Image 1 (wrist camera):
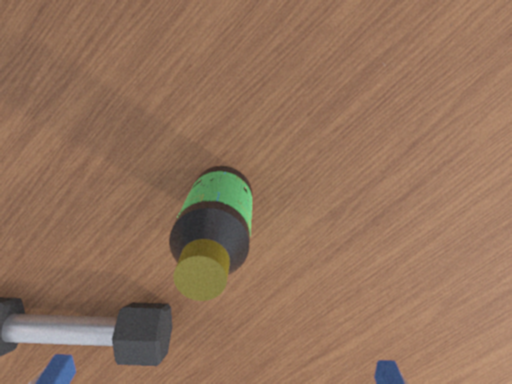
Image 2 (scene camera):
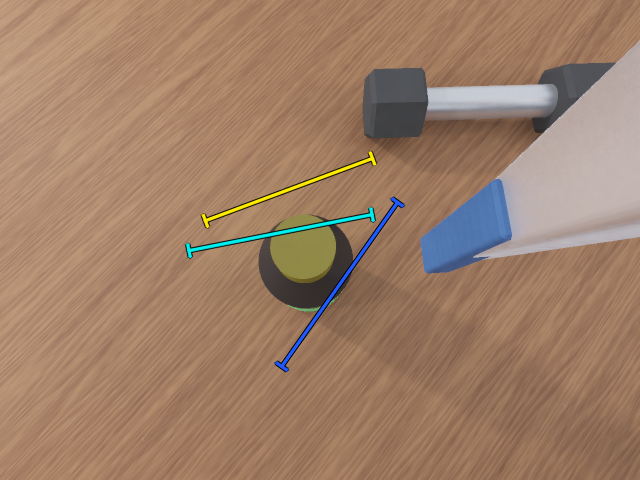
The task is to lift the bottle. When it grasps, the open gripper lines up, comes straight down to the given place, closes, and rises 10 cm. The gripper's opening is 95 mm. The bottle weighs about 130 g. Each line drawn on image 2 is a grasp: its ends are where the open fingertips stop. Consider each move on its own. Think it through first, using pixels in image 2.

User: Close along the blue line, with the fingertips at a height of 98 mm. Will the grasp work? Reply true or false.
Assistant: Open fingertips: [281, 366] and [397, 202]
Way in: clear.
Between the pads: nothing. They close 5 mm to the side of it.
Answer: false

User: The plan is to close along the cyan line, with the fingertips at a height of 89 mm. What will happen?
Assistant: Open fingertips: [188, 250] and [372, 214]
Way in: clear.
The fingers overlap it by 28 mm from their tips.
They meet a corner or a slope.
That's too steep for friction to hold.
Answer: It slips out as the fingers close.
